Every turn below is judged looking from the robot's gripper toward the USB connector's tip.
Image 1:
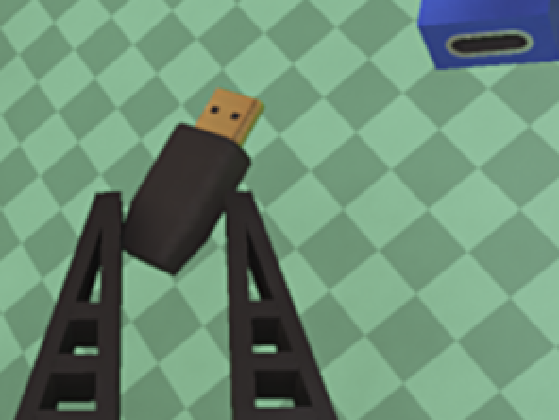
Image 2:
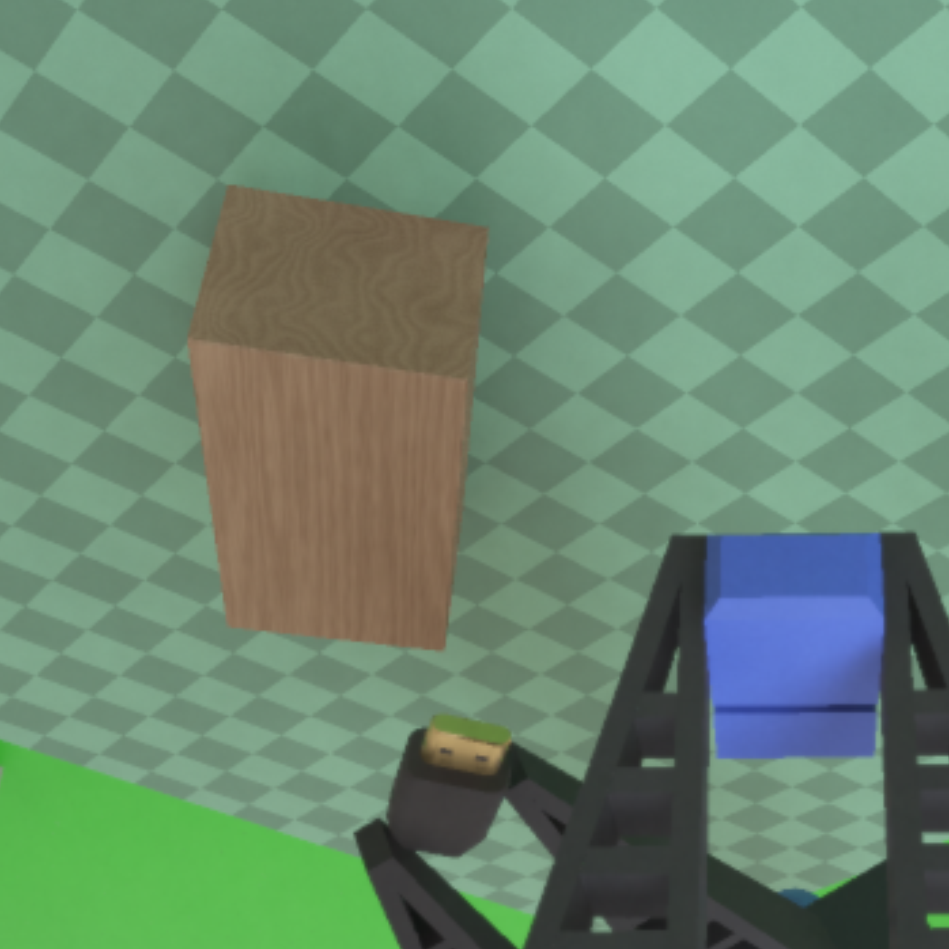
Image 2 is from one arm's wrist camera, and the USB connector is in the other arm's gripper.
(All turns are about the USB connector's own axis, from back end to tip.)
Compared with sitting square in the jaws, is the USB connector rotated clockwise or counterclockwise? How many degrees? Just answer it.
Counterclockwise, 34°
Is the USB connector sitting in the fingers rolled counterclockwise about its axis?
Yes
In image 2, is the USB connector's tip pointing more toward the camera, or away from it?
Toward
